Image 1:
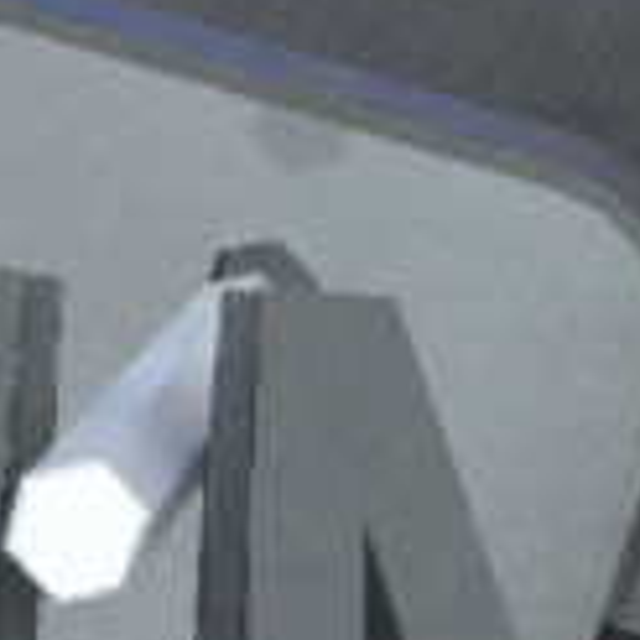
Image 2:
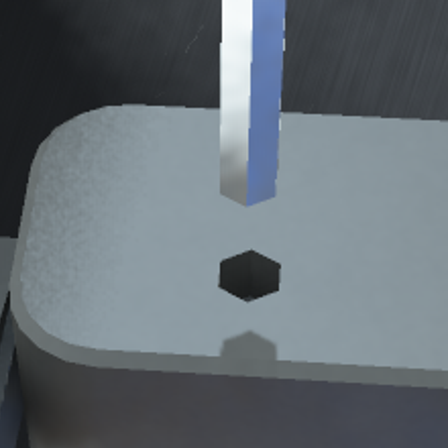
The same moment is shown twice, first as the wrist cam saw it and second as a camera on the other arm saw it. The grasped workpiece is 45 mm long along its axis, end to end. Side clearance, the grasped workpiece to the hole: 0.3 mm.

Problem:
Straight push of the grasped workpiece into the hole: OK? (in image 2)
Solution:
Yes. It's lined up and straight, so slide it straight in.
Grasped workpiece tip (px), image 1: [245, 324]
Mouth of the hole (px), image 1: [259, 297]
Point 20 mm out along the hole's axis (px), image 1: [202, 366]
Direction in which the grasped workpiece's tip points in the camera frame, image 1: [0.18, -0.25, 0.95]
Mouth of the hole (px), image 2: [249, 275]
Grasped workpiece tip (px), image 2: [248, 186]
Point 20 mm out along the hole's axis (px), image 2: [258, 32]
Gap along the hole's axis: 8.1 mm
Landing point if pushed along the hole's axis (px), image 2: [245, 275]
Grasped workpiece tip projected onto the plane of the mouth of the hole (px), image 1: [266, 298]
